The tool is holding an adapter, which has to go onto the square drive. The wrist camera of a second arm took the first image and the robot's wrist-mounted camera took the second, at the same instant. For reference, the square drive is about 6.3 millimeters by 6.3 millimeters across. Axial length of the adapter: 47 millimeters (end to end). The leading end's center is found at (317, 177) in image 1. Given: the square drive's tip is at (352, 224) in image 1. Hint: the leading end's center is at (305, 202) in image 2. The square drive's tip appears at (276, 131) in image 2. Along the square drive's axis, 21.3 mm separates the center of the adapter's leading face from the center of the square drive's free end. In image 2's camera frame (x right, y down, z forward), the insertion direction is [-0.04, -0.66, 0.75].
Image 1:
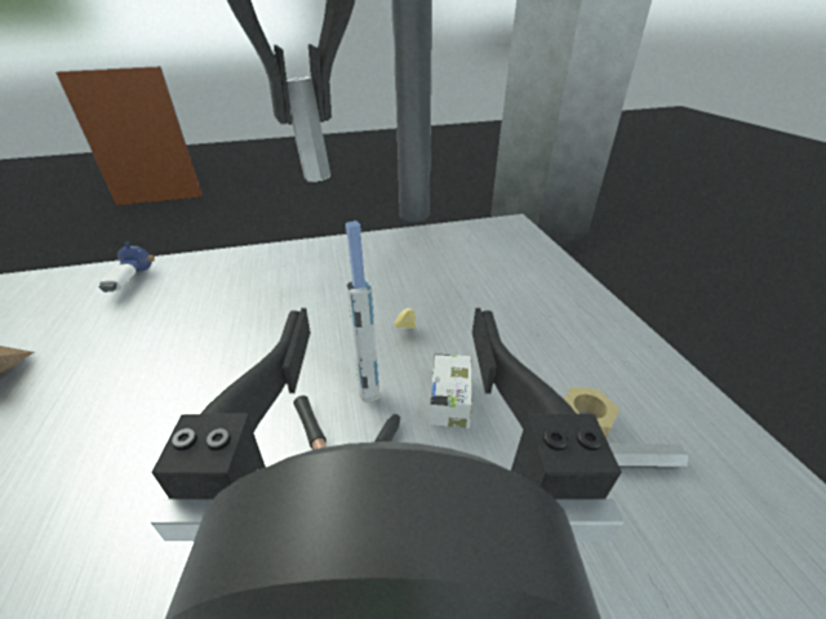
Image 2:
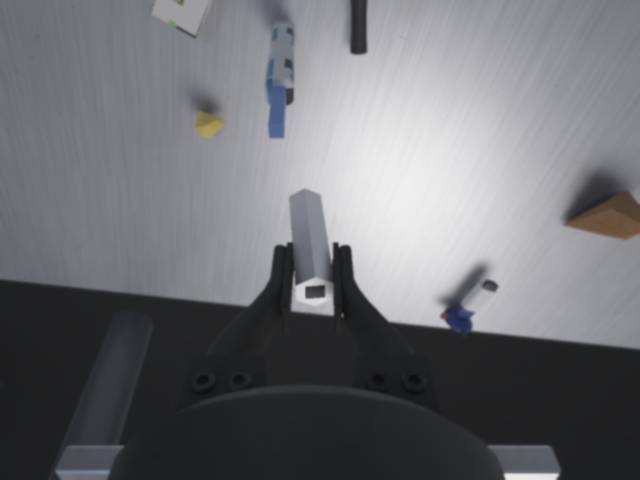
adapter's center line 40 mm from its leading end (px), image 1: (300, 95)
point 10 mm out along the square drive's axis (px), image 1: (351, 206)
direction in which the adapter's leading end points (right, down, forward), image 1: [0.10, 0.81, 0.57]
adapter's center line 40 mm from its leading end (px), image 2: (313, 276)
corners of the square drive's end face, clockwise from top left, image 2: (267, 124), (283, 123), (284, 138), (269, 138)
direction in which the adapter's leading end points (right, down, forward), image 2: [-0.10, -0.70, 0.71]
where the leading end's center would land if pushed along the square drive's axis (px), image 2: (304, 173)
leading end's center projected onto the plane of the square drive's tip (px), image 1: (323, 214)
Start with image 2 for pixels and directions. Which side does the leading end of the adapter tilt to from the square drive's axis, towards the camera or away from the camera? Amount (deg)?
towards, 3 degrees
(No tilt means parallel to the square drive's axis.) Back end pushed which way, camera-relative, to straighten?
Toward the camera.
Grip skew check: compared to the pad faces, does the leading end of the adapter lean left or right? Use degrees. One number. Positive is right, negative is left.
-6
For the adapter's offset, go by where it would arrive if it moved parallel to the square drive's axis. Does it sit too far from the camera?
Yes.
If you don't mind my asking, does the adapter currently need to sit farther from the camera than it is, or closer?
closer
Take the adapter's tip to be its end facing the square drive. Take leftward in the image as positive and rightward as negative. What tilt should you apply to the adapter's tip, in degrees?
-3°
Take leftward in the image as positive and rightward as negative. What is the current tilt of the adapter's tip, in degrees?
3°
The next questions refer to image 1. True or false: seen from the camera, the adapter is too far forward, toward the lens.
False
